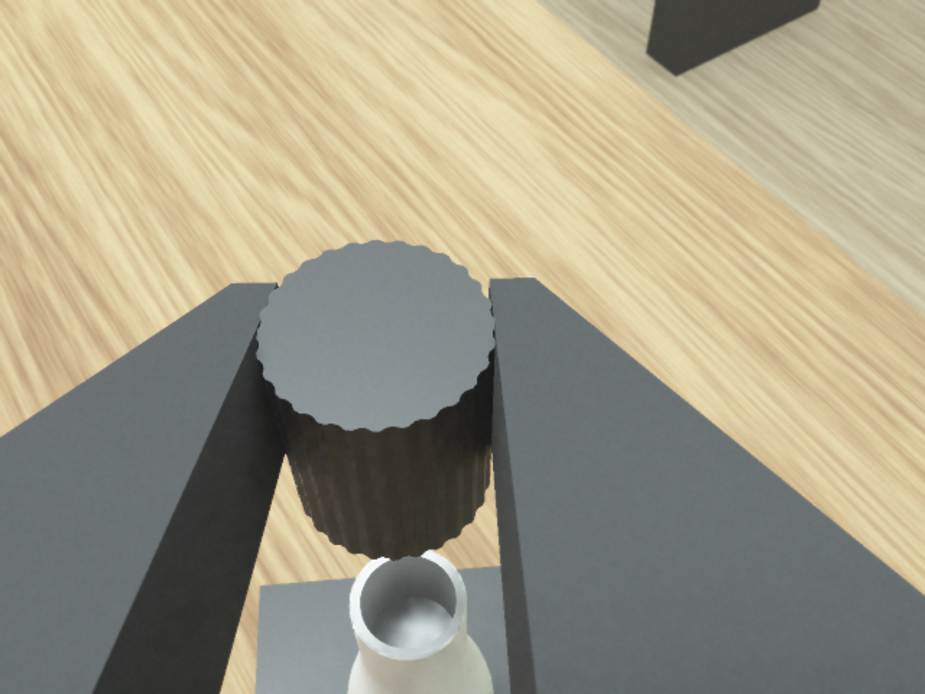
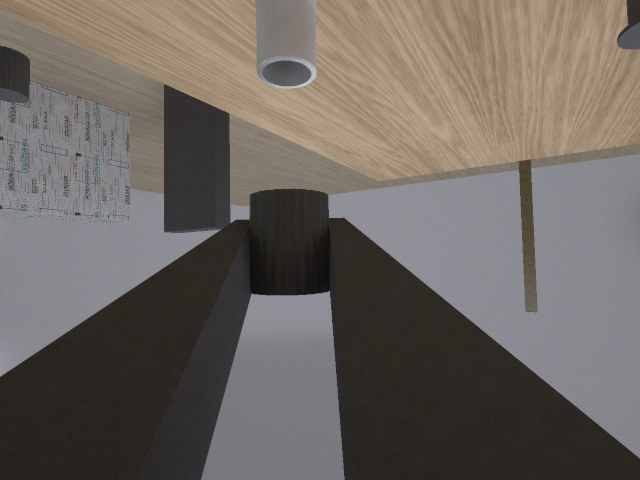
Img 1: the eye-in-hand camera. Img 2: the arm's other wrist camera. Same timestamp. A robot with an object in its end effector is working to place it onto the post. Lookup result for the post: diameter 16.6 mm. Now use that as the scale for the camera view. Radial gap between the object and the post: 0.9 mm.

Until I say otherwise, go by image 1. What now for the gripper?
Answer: Move the object 2 mm toward the viewer. Then slide it straight on.
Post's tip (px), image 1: [408, 600]
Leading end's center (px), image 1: [394, 469]
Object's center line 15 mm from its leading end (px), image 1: [384, 397]
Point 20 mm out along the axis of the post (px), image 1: [400, 539]
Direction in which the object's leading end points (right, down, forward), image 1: [0.00, 0.59, 0.81]
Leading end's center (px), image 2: [289, 196]
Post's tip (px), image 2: [287, 74]
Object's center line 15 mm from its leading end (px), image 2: [290, 250]
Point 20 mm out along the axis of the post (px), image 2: [288, 145]
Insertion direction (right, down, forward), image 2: [-0.02, -1.00, 0.04]
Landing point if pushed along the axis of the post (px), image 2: [287, 78]
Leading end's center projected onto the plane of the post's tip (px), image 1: [408, 586]
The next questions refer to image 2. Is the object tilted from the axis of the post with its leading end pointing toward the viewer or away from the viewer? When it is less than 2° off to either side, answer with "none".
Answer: none
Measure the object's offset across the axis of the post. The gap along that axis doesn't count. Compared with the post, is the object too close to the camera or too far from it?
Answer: Too far
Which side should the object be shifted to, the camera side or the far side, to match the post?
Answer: The camera side, 2 mm.
